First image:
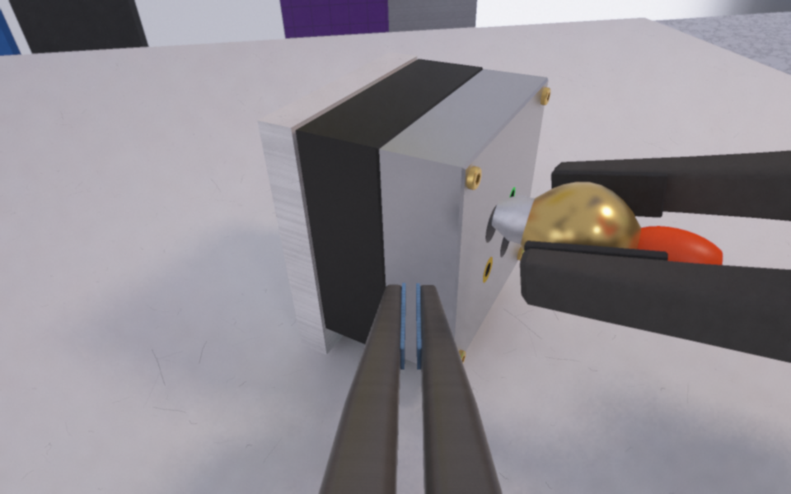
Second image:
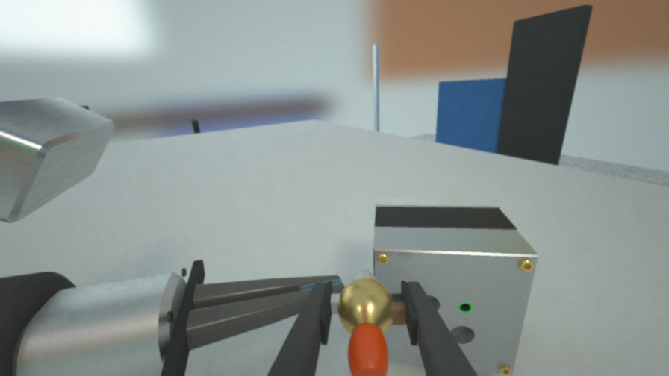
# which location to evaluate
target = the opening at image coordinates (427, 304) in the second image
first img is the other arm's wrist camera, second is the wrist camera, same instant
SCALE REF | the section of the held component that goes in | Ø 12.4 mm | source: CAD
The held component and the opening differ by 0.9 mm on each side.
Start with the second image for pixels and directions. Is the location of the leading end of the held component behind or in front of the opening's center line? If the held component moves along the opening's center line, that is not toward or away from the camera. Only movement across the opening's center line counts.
in front

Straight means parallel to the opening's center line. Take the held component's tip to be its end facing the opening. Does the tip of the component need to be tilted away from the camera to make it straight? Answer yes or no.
yes
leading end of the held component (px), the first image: [496, 212]
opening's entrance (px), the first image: [492, 223]
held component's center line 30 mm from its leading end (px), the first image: [613, 245]
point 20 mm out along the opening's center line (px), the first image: [549, 238]
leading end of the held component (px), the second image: [365, 274]
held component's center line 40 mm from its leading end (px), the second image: [367, 345]
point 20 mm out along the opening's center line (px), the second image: [432, 333]
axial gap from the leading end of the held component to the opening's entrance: 11.0 mm
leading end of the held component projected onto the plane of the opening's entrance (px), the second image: [366, 262]
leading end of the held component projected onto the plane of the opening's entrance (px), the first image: [457, 202]
